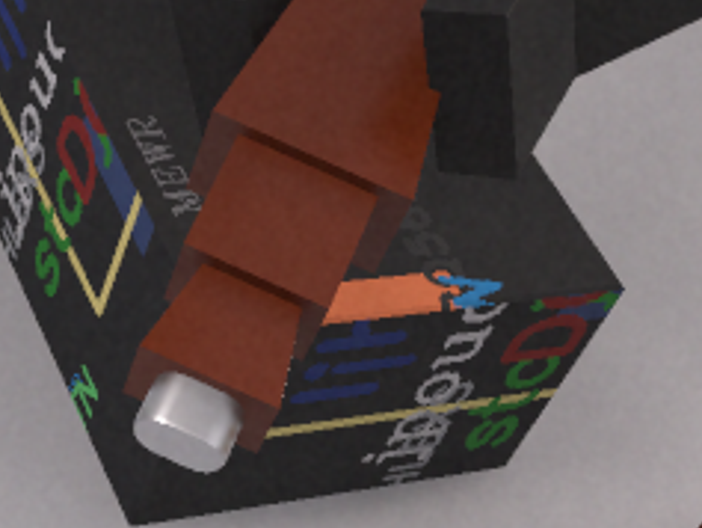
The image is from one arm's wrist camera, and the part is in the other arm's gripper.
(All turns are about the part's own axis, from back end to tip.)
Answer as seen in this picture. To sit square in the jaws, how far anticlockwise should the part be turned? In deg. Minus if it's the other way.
25
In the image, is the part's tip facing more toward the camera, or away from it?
Toward
